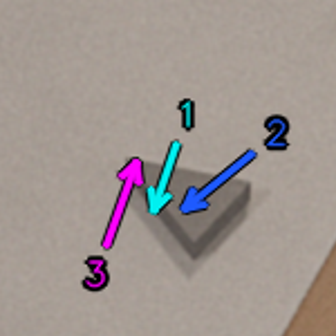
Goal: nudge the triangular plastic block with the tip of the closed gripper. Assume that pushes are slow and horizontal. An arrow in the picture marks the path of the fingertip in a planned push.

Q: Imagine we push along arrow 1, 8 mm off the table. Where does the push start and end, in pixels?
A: From (176, 144) to (153, 210)

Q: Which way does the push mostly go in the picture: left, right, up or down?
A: down

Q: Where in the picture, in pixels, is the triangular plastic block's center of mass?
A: (189, 202)

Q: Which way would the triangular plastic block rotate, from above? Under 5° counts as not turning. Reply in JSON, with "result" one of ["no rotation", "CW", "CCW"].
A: {"result": "CCW"}
